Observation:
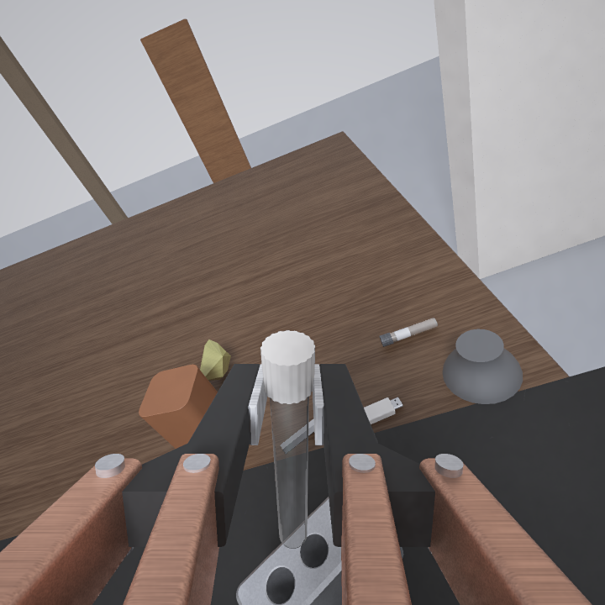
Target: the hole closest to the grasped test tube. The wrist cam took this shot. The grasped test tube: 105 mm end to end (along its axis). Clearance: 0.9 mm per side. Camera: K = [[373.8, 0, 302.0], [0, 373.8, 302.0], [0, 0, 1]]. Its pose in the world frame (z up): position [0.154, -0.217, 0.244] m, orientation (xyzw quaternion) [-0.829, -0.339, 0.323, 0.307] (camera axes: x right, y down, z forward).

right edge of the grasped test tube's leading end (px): [305, 534]
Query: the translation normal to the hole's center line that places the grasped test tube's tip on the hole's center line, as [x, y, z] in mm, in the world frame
[0.7, 1.8, 0.0]
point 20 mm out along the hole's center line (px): [299, 534]
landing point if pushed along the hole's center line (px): [309, 551]
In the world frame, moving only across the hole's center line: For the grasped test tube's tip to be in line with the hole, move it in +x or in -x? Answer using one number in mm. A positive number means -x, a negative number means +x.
-0.7
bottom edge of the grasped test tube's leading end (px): [292, 548]
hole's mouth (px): [313, 550]
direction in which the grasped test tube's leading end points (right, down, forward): [0.00, 0.83, 0.55]
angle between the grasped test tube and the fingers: 69°
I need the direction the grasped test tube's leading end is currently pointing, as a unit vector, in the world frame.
[-0.11, -0.32, -0.94]
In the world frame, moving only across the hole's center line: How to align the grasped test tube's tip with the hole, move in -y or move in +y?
+y
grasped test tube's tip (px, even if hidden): [293, 534]
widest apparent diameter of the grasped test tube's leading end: 27 px
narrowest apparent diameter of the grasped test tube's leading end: 25 px
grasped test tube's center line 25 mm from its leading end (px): [292, 503]
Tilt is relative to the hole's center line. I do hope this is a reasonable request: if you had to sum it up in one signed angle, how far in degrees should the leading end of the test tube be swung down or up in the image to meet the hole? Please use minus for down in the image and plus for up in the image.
+6°
